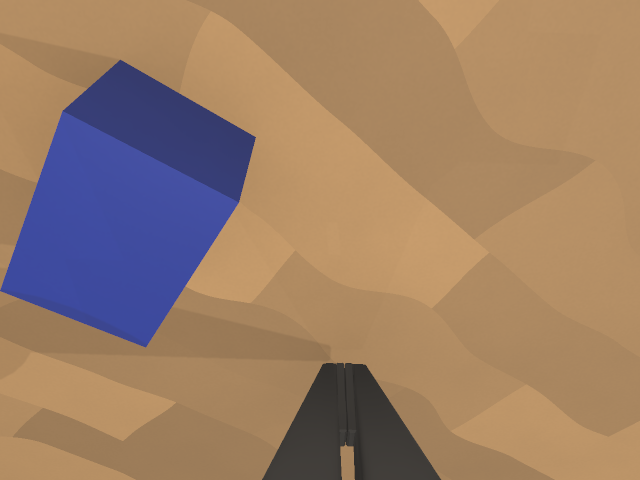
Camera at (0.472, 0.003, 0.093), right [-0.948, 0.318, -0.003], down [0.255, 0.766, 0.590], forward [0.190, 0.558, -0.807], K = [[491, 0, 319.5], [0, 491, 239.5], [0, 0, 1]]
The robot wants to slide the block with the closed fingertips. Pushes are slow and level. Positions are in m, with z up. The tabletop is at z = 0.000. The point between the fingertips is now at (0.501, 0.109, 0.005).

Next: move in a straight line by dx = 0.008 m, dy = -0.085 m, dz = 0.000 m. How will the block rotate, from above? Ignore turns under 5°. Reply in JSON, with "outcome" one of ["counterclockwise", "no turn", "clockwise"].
{"outcome": "counterclockwise"}

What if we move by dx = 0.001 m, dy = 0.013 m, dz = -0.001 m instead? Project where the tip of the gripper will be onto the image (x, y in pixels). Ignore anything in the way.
(351, 395)
